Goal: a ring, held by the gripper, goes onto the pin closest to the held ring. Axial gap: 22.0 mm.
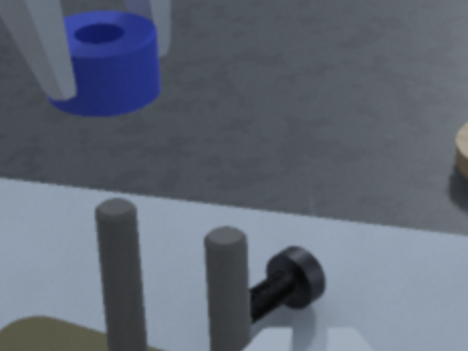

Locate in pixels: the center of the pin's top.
(115, 206)
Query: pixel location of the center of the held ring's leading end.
(104, 92)
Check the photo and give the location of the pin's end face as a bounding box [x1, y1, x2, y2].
[98, 197, 132, 214]
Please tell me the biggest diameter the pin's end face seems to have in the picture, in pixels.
34 px
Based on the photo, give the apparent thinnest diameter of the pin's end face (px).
17 px
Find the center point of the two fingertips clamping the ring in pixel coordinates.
(111, 75)
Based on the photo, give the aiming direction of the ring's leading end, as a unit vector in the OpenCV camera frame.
[0.00, 0.87, 0.50]
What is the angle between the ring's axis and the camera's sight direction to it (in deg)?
64.3 degrees
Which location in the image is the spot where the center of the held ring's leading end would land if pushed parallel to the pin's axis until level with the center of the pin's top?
(114, 205)
